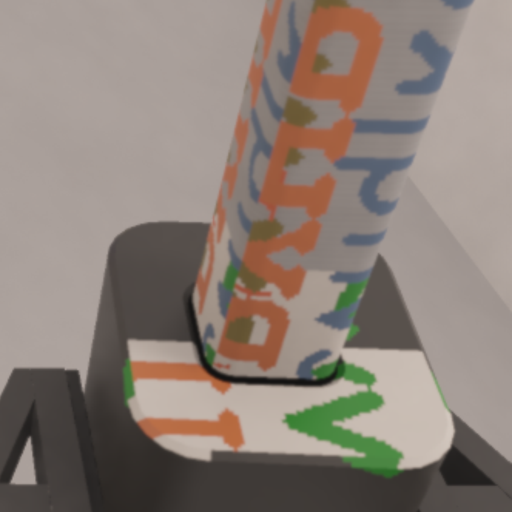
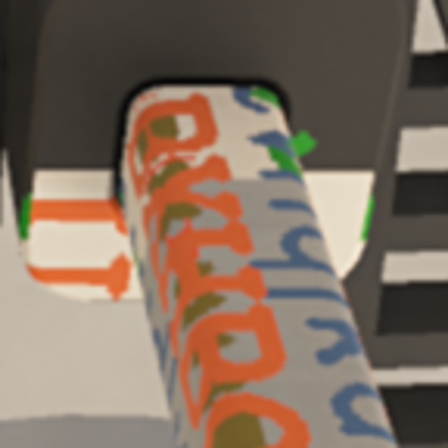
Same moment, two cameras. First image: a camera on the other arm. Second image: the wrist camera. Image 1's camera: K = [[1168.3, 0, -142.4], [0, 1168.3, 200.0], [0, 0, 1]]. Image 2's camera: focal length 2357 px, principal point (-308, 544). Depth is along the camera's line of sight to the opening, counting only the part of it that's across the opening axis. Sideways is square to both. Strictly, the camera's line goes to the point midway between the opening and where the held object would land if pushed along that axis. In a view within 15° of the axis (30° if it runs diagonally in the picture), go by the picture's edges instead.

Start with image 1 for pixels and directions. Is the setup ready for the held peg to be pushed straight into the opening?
Yes. It's lined up and straight, so slide it straight in.
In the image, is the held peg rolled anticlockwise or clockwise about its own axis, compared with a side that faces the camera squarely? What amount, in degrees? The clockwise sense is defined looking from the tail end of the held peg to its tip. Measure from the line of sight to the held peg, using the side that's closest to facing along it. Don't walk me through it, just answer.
22 degrees anticlockwise
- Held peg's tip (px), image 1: (262, 329)
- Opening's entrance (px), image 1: (261, 331)
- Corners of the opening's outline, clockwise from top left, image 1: (184, 282), (313, 286), (346, 384), (205, 379)
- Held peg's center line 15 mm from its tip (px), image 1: (310, 171)
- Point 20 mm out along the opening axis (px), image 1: (329, 111)
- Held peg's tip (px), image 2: (198, 153)
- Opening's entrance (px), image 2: (198, 151)
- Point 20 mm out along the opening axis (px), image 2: (251, 338)
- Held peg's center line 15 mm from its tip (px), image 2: (237, 289)
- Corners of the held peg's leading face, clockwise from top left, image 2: (133, 87), (283, 88), (261, 216), (116, 215)
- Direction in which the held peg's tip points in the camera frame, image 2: [0.02, -0.65, 0.76]
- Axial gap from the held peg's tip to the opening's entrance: 0.1 mm
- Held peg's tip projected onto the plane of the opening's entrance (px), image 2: (198, 151)
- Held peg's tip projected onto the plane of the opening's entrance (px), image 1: (261, 331)
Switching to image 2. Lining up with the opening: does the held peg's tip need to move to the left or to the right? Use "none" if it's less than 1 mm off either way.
none
